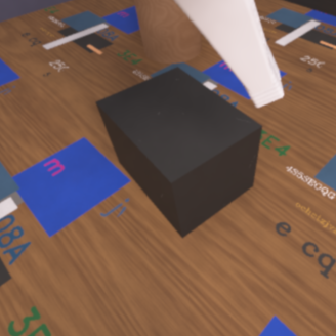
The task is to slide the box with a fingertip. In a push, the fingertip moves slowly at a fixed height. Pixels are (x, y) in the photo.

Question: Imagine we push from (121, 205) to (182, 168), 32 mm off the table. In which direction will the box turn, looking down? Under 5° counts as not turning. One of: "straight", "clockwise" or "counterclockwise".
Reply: counterclockwise
